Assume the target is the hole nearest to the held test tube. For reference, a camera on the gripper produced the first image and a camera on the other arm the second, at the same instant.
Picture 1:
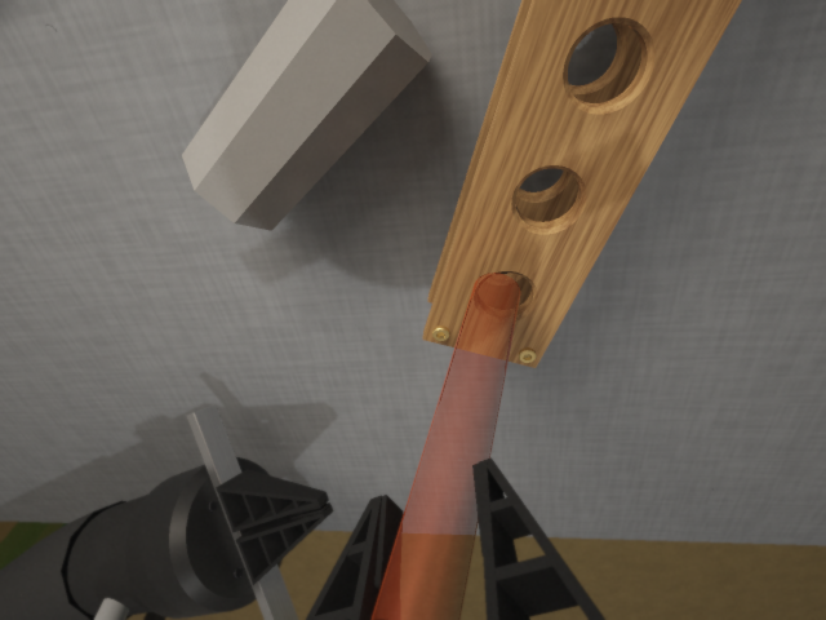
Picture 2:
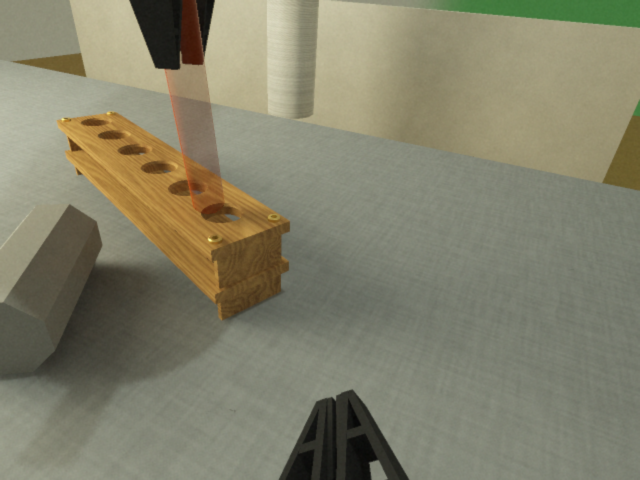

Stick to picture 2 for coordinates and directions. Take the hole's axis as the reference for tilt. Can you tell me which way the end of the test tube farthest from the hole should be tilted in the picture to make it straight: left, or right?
Right

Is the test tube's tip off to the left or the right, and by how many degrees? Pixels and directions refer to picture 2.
The right, 4°

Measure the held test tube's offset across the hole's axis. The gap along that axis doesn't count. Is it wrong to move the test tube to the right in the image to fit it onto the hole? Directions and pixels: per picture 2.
No

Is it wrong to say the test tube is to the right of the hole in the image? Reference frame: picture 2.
Yes

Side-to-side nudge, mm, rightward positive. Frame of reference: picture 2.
6.3 mm

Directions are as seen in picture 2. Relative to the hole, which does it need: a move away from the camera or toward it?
toward

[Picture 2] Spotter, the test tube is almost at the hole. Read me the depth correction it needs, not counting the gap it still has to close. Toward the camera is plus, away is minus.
+1.7 mm

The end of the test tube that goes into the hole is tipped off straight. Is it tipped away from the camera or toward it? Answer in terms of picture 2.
away
